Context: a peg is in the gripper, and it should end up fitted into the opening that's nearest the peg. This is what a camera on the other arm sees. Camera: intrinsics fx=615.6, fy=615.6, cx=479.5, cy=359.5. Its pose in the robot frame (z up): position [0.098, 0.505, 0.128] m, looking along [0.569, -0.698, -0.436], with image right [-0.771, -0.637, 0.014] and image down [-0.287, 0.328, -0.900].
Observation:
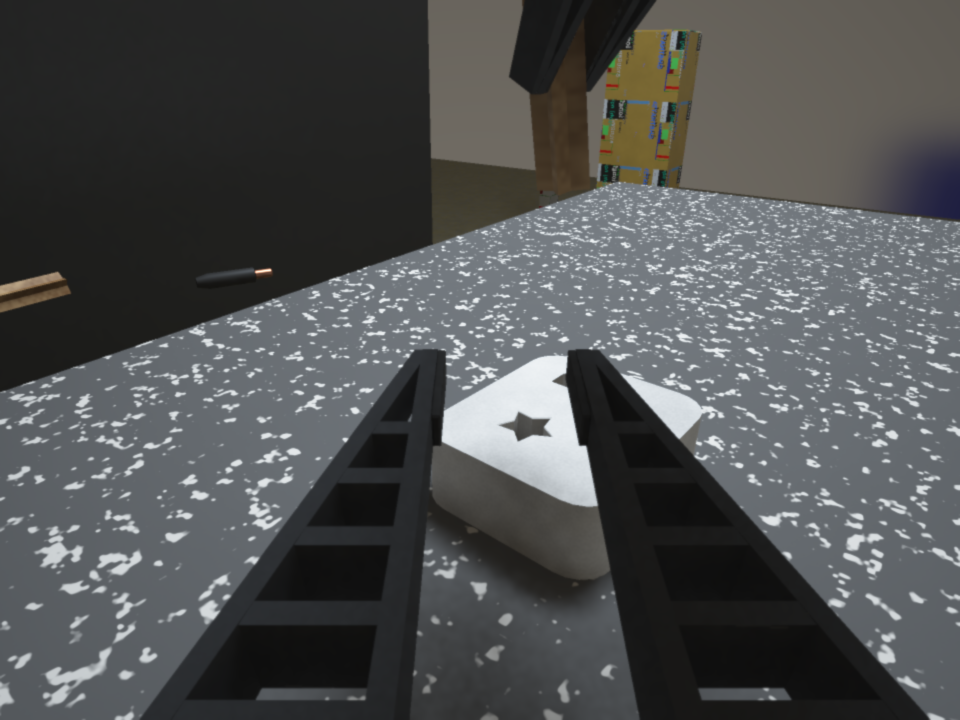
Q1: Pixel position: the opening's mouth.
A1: (527, 425)
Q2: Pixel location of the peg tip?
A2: (565, 187)
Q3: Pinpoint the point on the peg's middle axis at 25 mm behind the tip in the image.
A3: (559, 84)
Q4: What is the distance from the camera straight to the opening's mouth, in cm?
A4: 19.5 cm
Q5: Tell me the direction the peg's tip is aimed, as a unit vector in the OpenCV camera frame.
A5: [0.13, 0.86, 0.50]
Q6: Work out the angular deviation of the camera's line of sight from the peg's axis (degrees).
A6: 75 degrees
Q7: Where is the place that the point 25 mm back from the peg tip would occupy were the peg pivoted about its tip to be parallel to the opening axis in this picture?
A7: (572, 82)
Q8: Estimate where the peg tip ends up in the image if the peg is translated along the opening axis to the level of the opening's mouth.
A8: (548, 424)
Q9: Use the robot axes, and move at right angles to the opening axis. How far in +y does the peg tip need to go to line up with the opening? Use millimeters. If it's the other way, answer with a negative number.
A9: +4.8
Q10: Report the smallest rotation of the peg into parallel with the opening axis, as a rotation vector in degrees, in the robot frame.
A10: [9, -3, 0]
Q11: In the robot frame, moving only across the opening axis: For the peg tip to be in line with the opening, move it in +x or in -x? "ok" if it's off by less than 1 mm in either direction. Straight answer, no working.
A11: +x
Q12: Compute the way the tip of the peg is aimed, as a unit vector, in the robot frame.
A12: [-0.06, -0.15, -0.99]
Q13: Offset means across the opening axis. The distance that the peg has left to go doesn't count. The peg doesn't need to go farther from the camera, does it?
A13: No, it doesn't.
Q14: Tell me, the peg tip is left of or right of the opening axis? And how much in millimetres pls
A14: right, 6.5 mm
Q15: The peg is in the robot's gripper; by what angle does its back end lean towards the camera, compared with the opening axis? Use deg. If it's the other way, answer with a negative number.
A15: +5
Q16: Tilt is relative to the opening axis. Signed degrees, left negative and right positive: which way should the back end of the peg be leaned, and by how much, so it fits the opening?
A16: +7°
